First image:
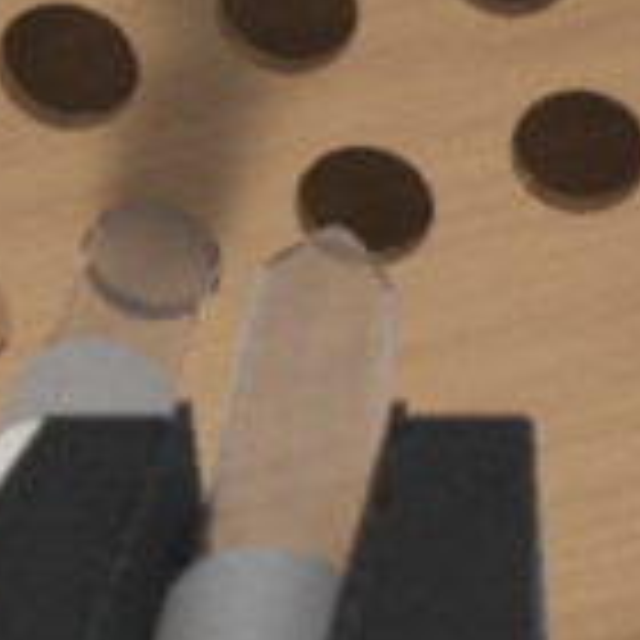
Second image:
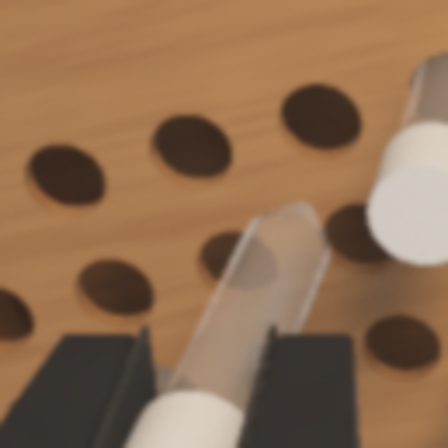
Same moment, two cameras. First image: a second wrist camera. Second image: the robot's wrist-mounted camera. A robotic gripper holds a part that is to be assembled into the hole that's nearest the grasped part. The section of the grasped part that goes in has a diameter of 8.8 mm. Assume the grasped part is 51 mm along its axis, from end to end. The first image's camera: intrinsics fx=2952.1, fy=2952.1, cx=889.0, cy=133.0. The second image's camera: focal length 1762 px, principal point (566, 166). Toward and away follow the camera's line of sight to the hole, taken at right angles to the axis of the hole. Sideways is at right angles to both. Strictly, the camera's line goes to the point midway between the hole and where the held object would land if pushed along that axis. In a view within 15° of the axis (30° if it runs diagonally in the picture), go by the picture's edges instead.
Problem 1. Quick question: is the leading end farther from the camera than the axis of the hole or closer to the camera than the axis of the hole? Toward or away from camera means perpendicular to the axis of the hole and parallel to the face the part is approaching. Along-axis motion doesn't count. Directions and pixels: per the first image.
Closer
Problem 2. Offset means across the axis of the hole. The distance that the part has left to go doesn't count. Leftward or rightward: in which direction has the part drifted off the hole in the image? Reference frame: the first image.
Leftward
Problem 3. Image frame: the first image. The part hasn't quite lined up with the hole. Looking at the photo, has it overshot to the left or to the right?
It has overshot to the left.
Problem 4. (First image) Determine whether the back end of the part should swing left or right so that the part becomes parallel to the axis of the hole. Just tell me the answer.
Left
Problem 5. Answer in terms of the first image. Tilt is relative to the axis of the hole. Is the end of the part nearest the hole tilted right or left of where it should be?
left
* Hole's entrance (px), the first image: (364, 207)
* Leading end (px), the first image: (335, 240)
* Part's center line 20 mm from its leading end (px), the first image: (305, 407)
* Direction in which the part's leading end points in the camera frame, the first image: [-0.08, -0.45, 0.89]
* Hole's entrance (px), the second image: (320, 122)
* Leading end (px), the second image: (303, 211)
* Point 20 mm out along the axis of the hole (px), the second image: (288, 207)
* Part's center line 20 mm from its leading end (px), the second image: (258, 310)
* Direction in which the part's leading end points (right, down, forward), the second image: [0.08, -0.45, 0.89]
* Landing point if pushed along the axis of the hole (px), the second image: (322, 157)
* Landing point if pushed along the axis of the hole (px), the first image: (360, 150)
